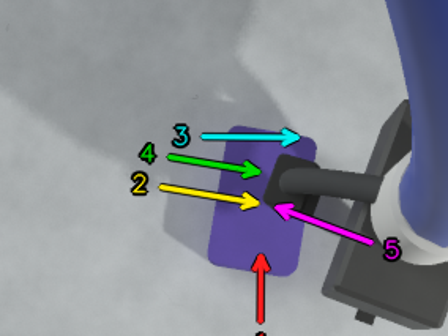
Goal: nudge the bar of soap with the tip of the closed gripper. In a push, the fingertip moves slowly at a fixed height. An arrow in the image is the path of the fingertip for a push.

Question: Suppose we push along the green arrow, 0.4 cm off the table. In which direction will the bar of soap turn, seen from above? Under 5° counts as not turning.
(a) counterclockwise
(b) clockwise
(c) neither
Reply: b
